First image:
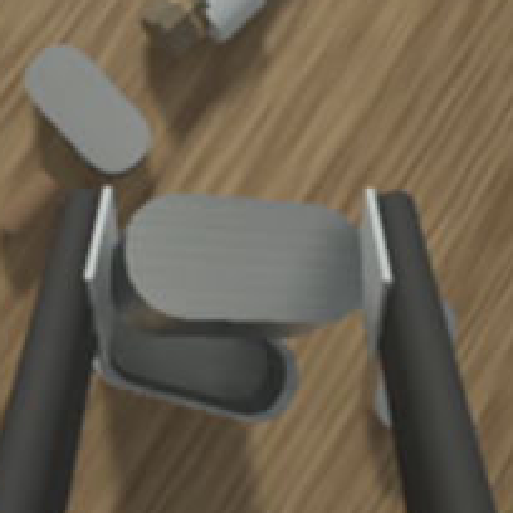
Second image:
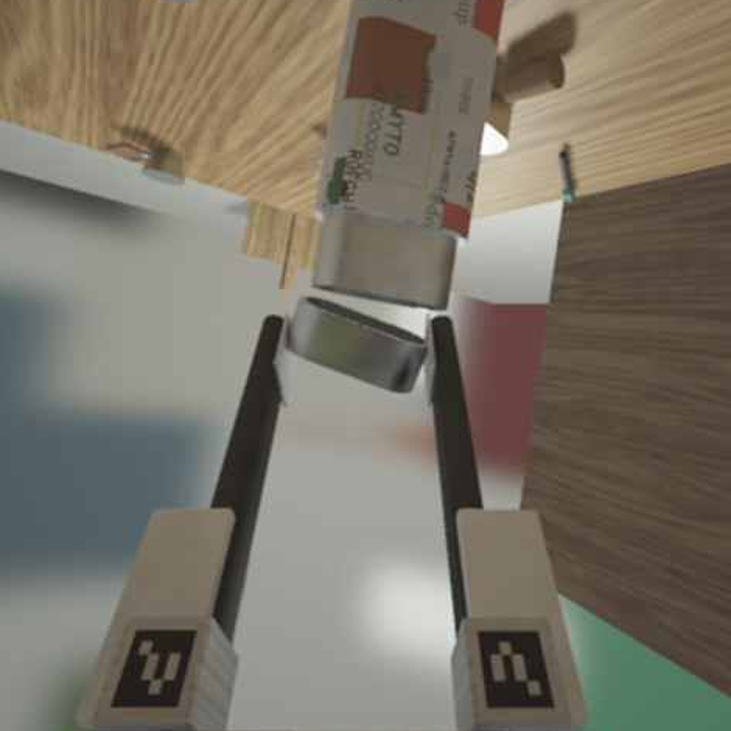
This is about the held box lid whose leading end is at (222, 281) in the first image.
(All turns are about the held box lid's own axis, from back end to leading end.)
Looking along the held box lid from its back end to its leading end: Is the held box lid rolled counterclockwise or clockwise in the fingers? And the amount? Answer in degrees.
3.4 degrees counterclockwise
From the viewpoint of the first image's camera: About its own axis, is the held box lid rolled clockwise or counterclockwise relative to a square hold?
Counterclockwise
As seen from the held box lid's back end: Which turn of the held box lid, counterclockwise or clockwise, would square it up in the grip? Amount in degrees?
3.4 degrees clockwise
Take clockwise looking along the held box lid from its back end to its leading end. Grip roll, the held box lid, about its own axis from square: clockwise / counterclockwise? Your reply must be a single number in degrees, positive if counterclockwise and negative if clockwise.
3.4
